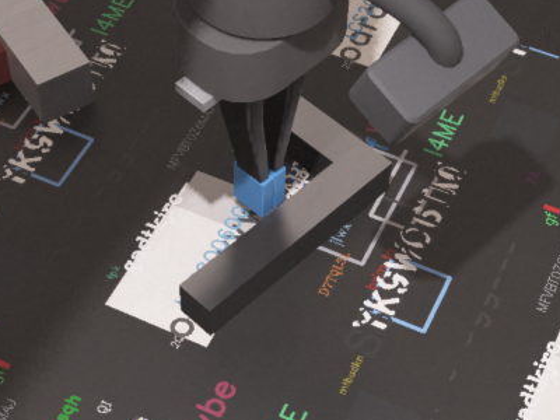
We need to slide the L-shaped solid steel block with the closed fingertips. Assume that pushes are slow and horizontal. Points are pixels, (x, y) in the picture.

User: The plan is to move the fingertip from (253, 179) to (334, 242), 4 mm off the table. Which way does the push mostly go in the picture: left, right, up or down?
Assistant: right

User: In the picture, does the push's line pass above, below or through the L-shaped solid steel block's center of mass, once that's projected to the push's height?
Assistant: Through it

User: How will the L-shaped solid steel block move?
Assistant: It slides along with almost no turn.
